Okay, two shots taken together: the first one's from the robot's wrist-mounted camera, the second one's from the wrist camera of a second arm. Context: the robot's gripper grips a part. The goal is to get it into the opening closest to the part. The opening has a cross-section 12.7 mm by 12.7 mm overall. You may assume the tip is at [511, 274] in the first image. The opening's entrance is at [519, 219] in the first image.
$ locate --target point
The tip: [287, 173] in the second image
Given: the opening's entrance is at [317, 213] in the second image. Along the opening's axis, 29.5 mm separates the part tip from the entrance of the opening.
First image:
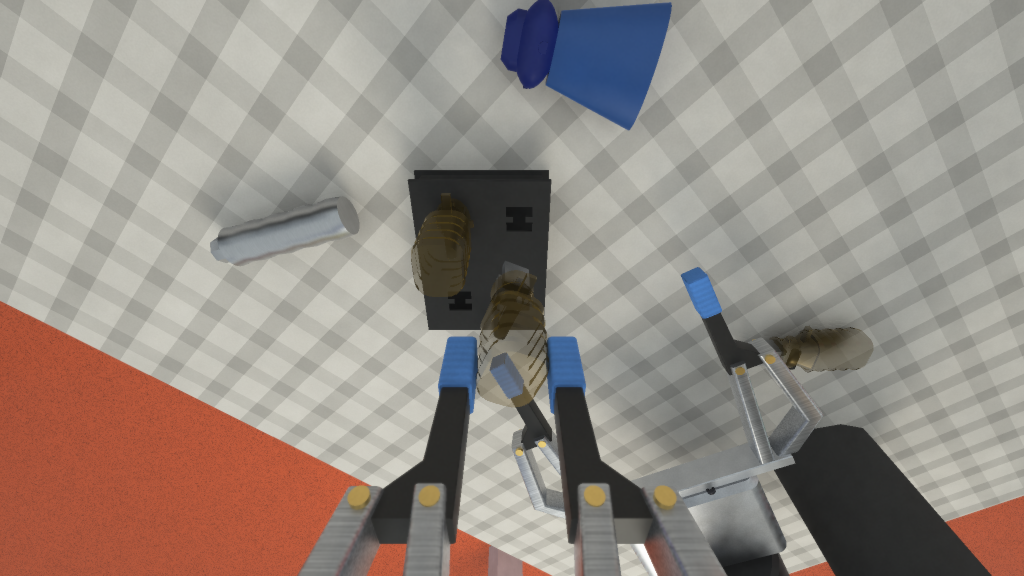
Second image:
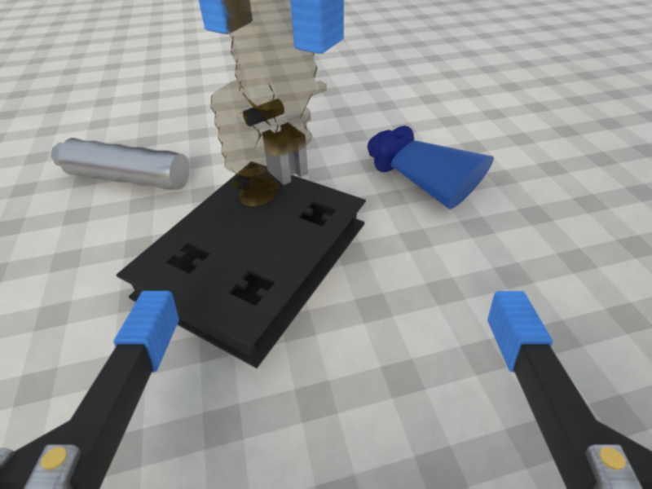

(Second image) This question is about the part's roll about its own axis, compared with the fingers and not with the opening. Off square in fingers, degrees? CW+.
+23°
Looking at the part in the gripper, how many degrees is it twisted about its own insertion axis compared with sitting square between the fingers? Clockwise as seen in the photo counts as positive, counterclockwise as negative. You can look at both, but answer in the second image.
23°
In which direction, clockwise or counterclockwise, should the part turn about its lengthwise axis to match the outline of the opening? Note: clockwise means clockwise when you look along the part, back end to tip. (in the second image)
counterclockwise
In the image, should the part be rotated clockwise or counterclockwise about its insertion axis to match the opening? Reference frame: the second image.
counterclockwise
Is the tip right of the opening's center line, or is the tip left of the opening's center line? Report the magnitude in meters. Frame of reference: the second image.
left, 0.011 m
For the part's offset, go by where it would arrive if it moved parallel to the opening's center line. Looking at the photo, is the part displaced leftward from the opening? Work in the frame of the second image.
Yes
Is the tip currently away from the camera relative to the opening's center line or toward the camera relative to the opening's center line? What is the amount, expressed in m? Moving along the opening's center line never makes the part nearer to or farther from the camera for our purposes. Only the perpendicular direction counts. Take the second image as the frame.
toward, 0.009 m
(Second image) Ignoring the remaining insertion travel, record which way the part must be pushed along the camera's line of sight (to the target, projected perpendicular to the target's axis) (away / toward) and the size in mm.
Away, 9 mm
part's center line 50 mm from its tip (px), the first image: [511, 349]
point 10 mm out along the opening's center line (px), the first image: [519, 228]
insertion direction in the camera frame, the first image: [0.00, -0.54, 0.84]
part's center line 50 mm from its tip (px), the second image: [272, 37]
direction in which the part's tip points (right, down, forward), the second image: [0.02, 0.71, 0.71]
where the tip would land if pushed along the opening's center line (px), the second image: [294, 228]
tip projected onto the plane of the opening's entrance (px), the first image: [511, 244]
